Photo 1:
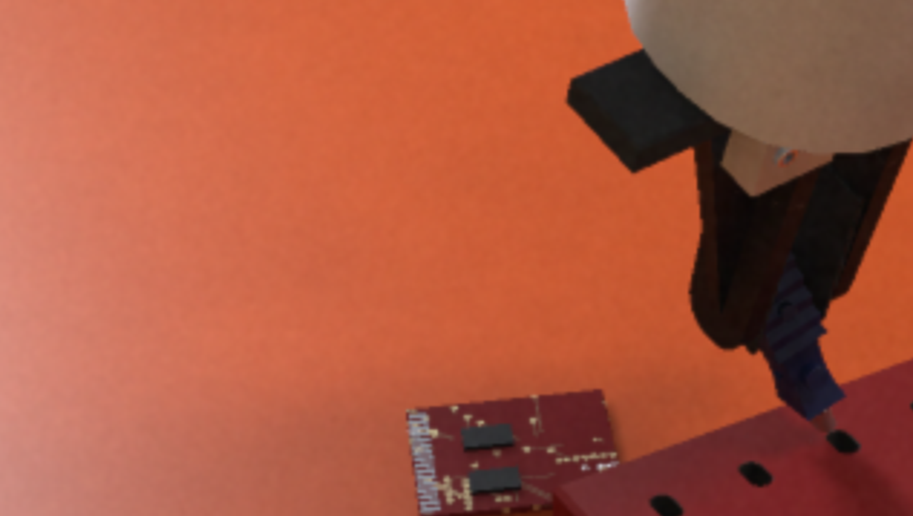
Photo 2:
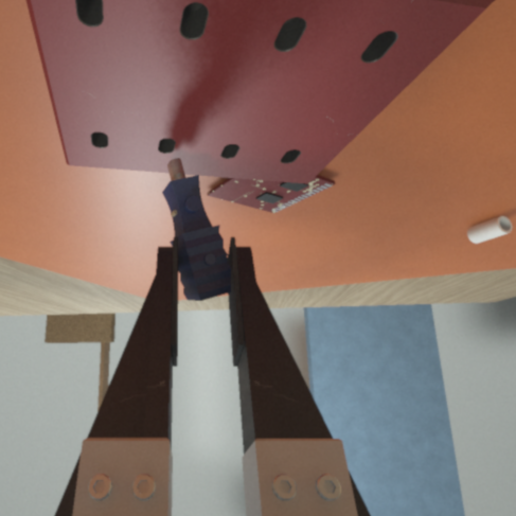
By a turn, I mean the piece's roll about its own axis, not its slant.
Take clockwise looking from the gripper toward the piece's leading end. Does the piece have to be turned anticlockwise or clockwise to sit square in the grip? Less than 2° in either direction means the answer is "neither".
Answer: Anticlockwise
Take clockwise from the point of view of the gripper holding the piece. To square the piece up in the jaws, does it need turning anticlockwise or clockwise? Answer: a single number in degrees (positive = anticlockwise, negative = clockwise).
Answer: 14.0
